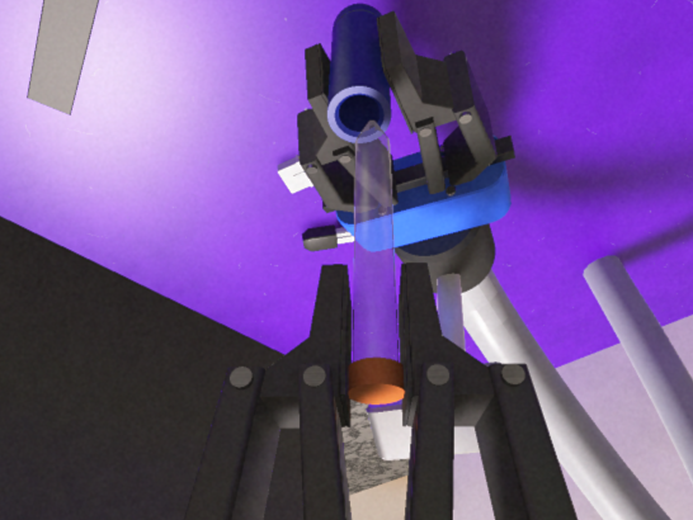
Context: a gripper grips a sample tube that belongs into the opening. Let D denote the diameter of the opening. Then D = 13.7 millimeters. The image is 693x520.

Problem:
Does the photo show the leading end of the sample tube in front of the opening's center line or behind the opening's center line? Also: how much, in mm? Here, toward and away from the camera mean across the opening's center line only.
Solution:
2.8 mm behind
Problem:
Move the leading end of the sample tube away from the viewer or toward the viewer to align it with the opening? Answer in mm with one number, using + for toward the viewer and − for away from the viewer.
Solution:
2.8
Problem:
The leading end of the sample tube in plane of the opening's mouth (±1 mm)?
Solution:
yes
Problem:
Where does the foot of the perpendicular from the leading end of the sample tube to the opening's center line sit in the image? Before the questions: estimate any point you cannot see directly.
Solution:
[359, 116]
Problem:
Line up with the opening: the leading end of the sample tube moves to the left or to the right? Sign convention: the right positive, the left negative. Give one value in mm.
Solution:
-4.2
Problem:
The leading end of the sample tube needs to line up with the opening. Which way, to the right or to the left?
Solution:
left
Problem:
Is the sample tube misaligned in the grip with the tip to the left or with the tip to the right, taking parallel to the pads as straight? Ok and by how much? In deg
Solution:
0°
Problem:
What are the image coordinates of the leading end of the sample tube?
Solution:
[372, 124]
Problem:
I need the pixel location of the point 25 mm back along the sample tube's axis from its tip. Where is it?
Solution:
[373, 177]
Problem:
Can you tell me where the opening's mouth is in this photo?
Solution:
[359, 116]
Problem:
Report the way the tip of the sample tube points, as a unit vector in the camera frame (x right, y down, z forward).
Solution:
[0.00, -0.87, 0.49]
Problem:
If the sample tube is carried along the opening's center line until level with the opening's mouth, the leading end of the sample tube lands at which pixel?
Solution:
[372, 123]
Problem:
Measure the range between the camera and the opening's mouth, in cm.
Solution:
16.5 cm
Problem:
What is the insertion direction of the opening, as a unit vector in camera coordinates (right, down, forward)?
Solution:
[0.00, -0.87, 0.49]
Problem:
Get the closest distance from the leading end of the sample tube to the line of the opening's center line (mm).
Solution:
5.1
